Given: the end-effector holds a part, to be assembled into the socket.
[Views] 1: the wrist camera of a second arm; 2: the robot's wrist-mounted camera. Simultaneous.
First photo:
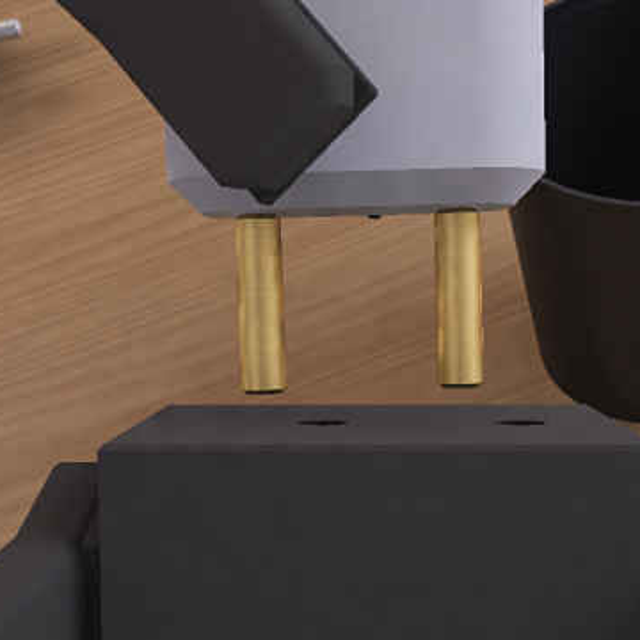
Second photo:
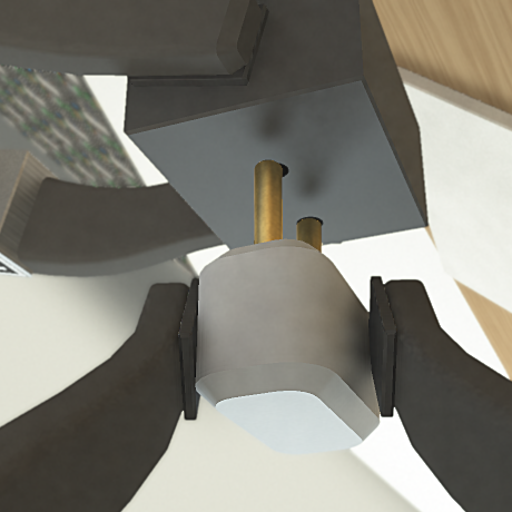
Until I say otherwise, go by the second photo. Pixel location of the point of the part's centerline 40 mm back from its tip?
(293, 423)
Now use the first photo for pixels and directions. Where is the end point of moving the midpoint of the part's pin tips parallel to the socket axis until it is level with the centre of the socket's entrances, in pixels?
(362, 421)
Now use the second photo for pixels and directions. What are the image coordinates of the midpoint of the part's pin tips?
(289, 195)
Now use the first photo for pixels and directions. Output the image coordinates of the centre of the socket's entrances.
(421, 422)
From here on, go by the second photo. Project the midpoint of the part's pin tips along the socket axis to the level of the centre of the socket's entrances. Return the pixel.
(289, 180)
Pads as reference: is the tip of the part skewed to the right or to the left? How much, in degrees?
0°
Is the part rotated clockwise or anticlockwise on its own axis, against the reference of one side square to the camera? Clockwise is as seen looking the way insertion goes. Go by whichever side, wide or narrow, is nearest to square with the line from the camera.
Anticlockwise
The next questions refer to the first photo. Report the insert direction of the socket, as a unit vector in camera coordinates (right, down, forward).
[0.00, 0.99, 0.14]
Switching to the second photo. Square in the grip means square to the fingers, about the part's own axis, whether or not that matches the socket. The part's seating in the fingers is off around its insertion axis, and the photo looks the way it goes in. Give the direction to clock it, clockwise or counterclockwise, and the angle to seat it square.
clockwise, 21°
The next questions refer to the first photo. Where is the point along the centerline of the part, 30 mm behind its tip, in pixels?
(352, 71)
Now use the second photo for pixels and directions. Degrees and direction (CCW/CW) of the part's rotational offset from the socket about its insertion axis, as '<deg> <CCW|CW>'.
2 CCW
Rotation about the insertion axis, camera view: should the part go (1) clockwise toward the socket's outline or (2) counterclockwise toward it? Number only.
1
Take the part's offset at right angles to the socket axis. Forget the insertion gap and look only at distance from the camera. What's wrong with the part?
Too close to the camera.
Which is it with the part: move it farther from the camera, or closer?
Move it farther from the camera, 6 mm.
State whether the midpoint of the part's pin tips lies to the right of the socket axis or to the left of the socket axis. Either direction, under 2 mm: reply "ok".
ok
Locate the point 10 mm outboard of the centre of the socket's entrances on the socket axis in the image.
(293, 248)
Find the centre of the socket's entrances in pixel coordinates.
(292, 198)
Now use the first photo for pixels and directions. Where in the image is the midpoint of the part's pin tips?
(362, 390)
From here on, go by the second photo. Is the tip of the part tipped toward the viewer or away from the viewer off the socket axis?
Away
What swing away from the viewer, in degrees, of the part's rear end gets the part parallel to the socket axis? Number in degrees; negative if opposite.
2
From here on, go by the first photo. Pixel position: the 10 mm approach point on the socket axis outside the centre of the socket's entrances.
(421, 317)
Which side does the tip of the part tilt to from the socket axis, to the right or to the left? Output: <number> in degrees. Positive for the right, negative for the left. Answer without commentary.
2
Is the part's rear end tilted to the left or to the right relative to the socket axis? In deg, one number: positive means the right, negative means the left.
-2
